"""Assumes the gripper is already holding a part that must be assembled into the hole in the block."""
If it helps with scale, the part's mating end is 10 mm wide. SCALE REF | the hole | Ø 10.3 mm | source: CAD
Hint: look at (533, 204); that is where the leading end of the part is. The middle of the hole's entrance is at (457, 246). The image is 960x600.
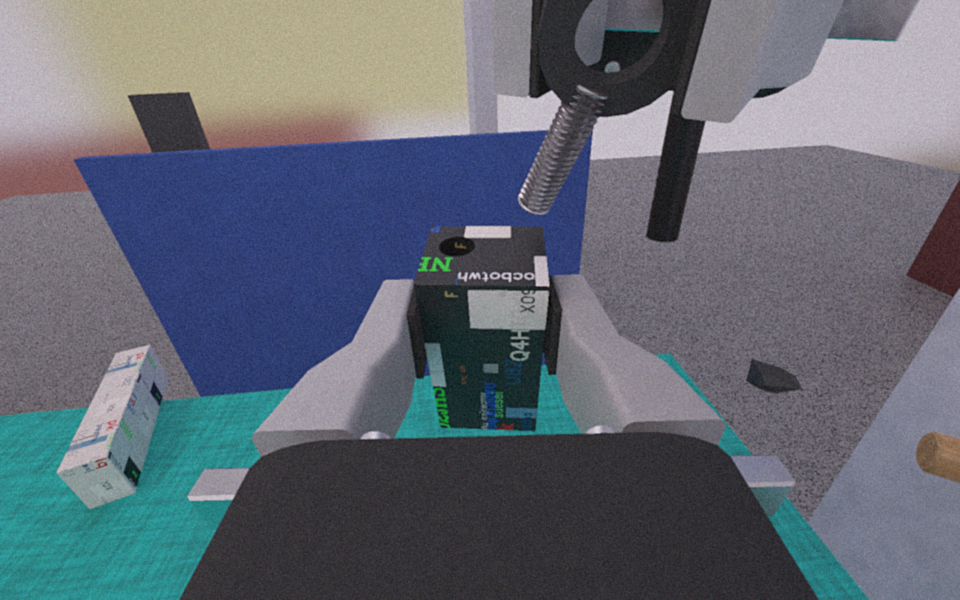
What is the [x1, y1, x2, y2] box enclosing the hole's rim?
[438, 236, 475, 256]
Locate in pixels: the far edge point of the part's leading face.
(533, 193)
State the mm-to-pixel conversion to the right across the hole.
3.5
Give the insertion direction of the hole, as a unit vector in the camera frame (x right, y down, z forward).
[0.04, 0.76, 0.65]
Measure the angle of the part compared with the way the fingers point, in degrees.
89°
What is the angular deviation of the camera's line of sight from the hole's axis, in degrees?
57°
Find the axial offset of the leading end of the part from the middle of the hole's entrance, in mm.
7.1 mm
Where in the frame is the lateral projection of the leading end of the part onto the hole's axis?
(455, 224)
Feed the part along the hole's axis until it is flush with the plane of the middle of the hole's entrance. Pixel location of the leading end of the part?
(532, 225)
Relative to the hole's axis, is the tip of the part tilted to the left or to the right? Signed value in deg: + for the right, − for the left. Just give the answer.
-19
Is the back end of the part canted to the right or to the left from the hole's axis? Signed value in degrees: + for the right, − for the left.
19
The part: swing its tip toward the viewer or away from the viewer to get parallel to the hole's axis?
Toward
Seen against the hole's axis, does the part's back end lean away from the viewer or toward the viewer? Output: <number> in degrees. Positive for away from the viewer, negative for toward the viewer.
-11
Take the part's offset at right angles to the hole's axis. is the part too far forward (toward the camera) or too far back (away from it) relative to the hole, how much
too far back, 10.3 mm
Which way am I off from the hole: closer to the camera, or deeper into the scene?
Deeper into the scene.
